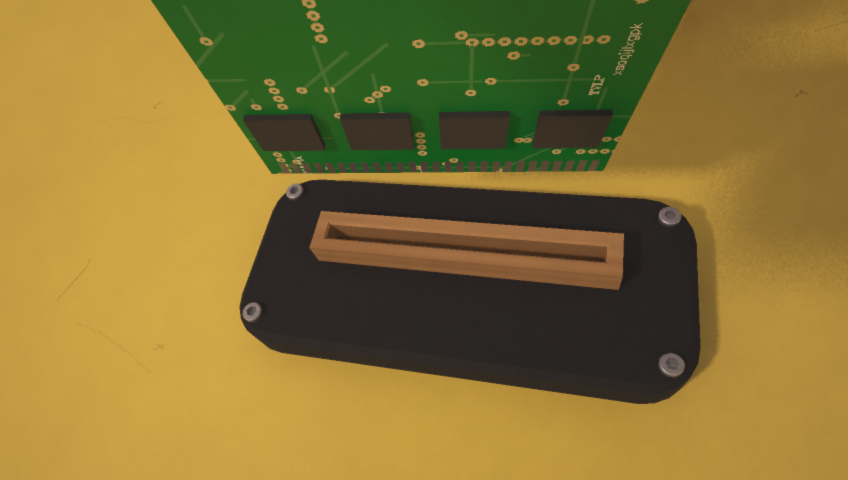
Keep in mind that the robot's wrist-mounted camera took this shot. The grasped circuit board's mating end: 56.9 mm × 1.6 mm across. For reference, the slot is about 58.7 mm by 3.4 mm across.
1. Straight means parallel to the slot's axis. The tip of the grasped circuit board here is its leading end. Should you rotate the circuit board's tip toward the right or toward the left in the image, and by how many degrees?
Toward the right, 4.4°
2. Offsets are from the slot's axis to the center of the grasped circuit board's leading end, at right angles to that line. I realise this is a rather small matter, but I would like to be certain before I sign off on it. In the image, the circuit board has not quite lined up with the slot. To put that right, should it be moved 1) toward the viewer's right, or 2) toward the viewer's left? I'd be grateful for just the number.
1
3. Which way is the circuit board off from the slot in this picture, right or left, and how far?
Left, 1.1 mm
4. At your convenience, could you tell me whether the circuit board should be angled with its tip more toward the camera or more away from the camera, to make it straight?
Toward
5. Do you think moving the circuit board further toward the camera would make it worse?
No
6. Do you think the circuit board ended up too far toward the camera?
No
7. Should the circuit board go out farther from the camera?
No
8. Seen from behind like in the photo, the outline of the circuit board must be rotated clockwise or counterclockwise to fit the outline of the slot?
clockwise
